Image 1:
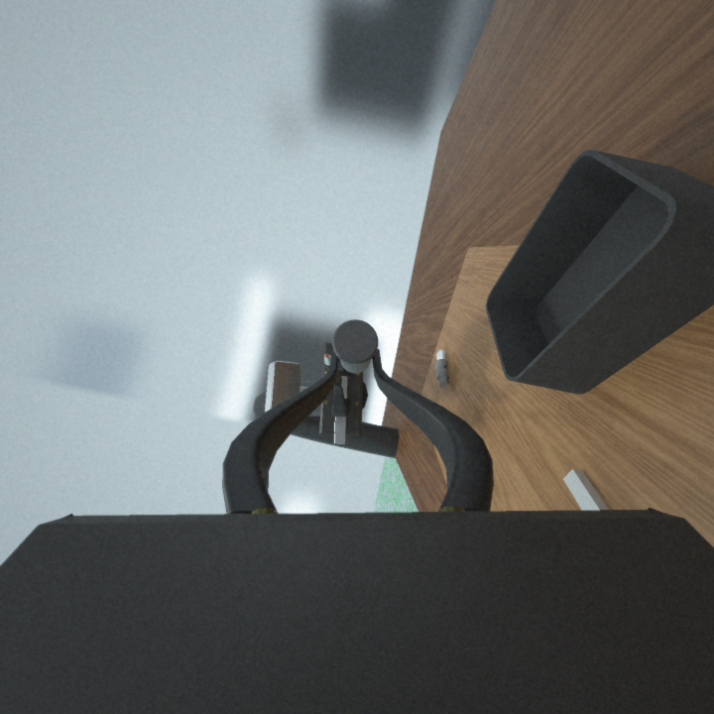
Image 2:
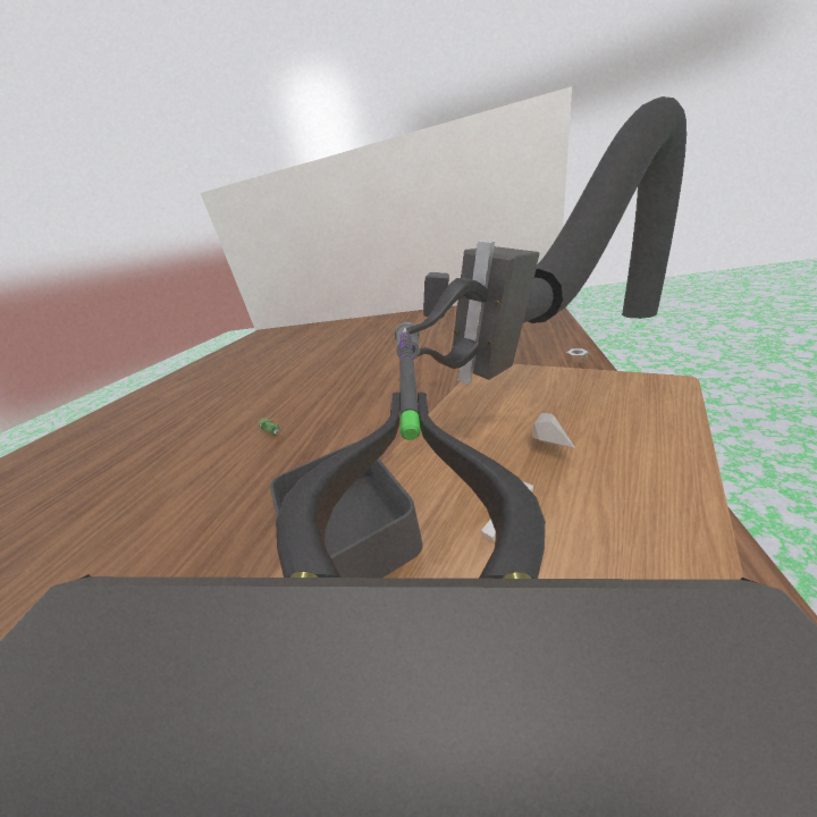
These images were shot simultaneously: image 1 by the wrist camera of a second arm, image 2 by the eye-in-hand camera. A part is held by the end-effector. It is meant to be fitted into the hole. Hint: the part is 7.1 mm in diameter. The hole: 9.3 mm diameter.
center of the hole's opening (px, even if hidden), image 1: (355, 358)
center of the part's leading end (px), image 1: (325, 354)
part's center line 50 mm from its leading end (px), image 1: (333, 370)
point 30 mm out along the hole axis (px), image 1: (355, 368)
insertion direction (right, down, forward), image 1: [-0.01, -0.22, -0.97]
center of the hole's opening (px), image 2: (408, 350)
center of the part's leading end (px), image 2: (405, 328)
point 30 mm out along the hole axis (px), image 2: (409, 370)
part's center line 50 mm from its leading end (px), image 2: (406, 361)
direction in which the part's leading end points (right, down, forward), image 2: [-0.01, -0.55, 0.84]
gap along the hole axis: 0.2 mm
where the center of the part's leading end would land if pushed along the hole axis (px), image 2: (405, 328)
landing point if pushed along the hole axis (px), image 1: (325, 354)

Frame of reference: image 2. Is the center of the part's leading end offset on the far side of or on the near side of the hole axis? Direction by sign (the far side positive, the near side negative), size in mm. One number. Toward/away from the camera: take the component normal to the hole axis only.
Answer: -15.7

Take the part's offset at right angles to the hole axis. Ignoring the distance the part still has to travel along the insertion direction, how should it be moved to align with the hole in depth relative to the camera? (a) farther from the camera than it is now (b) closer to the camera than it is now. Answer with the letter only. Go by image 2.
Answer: a
